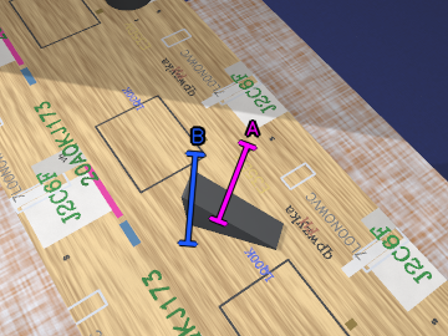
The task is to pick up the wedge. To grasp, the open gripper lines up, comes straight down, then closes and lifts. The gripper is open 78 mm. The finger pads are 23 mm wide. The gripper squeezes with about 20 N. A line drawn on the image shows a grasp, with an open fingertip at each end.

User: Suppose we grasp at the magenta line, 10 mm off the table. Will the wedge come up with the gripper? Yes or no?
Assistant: No
